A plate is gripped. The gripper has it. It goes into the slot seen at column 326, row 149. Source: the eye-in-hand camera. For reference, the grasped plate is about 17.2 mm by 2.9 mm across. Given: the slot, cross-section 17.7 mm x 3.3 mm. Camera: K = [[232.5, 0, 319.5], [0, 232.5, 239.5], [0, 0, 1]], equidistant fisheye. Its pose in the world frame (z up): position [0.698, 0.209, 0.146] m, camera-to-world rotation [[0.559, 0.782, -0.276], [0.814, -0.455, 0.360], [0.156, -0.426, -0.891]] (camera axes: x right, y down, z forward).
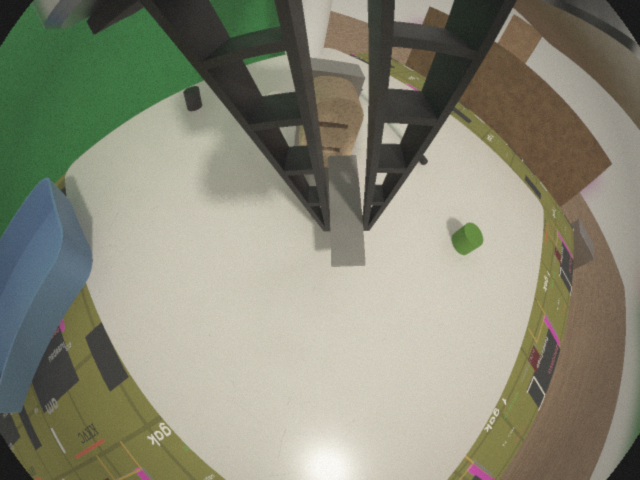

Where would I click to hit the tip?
[342, 156]
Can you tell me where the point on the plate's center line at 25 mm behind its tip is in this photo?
[344, 191]
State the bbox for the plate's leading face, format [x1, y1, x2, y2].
[328, 154, 356, 158]
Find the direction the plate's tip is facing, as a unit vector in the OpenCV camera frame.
[-0.01, -0.96, 0.30]
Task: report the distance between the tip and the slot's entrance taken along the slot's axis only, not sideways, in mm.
7.8
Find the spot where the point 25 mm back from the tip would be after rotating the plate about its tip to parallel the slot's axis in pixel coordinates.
[347, 188]
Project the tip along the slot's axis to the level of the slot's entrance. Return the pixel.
[340, 148]
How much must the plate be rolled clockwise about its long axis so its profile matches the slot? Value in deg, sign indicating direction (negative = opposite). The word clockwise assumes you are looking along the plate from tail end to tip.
15
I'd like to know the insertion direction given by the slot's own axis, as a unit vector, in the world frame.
[-0.85, 0.52, 0.00]
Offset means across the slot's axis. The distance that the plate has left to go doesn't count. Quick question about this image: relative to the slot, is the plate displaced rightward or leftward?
It's displaced rightward.
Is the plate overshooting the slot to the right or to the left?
right
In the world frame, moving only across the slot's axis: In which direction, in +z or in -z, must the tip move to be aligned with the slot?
-z
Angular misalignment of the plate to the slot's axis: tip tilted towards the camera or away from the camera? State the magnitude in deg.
7° towards
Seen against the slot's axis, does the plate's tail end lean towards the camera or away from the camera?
away
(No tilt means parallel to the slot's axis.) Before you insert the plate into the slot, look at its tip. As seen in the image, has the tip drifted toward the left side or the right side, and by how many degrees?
The right side, 4 degrees
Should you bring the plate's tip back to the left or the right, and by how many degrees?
The left, 4°
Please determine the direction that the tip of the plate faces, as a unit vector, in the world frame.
[-0.83, 0.53, 0.14]
